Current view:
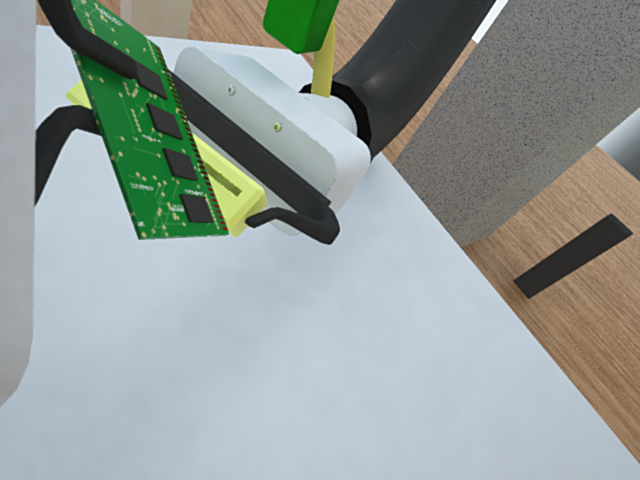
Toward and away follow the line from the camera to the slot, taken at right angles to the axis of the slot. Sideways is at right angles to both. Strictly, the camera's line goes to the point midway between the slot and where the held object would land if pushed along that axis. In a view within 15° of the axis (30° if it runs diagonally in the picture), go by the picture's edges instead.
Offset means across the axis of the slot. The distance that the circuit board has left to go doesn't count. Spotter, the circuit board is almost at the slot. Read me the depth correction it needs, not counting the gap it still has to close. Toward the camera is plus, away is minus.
-19.5 mm
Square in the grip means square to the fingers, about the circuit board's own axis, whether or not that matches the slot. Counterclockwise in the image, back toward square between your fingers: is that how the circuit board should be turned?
No
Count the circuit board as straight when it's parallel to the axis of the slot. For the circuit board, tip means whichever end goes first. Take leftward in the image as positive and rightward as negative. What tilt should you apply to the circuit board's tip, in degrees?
21°
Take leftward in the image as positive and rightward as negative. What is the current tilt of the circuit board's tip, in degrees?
-21°
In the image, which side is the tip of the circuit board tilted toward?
Right
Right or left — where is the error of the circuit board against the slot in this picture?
Right
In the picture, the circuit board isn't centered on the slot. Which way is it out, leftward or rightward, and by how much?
Rightward, 6.0 mm
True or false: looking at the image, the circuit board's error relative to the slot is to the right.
True
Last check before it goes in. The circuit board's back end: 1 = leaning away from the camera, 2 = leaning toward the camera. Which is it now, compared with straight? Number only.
2
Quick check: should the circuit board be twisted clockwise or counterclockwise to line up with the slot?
counterclockwise
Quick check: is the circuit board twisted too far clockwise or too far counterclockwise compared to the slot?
clockwise
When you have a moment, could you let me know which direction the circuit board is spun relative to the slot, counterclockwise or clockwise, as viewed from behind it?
Clockwise
